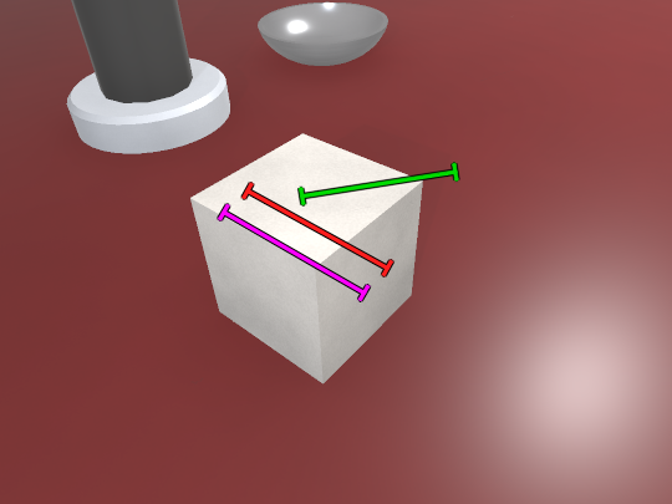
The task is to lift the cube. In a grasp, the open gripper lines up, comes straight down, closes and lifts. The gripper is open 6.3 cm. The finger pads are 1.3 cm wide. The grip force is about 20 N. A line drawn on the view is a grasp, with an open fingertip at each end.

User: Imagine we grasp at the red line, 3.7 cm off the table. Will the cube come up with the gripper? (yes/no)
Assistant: yes
